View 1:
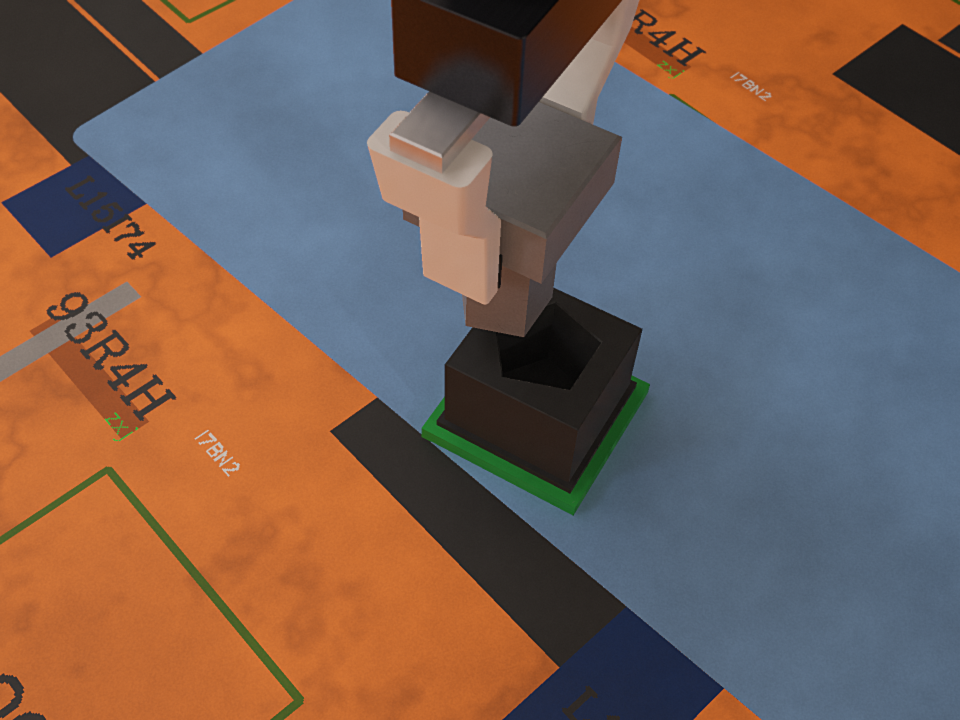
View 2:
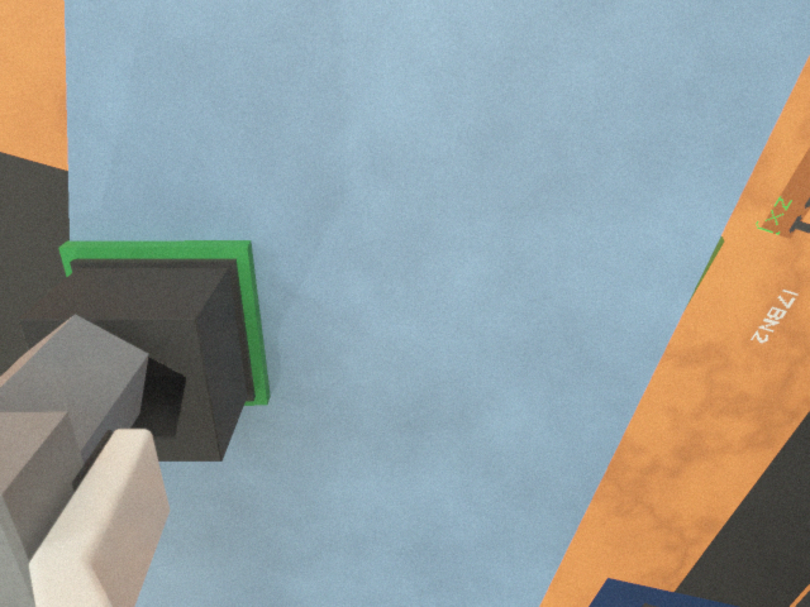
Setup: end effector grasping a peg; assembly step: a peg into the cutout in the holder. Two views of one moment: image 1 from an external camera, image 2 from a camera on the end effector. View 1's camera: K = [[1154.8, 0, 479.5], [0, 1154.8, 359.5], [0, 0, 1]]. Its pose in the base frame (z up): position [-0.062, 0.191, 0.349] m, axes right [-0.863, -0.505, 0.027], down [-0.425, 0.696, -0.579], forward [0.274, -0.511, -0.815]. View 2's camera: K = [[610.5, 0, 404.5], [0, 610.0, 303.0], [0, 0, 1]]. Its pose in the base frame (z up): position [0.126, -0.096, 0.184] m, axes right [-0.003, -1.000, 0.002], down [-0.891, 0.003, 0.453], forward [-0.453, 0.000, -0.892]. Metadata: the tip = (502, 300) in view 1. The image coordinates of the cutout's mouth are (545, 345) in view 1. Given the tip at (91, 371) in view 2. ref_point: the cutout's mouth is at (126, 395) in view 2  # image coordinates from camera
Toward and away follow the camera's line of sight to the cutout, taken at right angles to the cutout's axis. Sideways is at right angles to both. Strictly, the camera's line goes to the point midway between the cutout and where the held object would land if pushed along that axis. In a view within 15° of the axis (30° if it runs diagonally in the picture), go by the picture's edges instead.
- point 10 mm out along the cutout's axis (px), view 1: (547, 327)
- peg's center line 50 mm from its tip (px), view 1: (510, 192)
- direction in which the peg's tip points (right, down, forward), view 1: [-0.03, 0.58, 0.81]
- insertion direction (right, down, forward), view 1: [-0.03, 0.58, 0.81]
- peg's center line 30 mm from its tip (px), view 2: (25, 451)
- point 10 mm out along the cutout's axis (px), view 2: (110, 417)
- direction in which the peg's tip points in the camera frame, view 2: [0.00, -0.46, 0.89]
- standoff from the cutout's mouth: 13 mm
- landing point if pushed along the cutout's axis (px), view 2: (113, 344)
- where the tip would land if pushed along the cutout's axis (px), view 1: (501, 324)

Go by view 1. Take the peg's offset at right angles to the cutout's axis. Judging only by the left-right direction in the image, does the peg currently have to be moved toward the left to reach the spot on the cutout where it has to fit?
No

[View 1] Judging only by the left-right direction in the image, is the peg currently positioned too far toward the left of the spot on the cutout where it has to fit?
Yes

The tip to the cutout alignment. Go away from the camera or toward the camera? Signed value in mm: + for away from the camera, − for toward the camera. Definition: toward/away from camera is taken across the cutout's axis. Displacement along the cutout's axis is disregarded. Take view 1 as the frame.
-7

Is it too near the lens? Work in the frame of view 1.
No
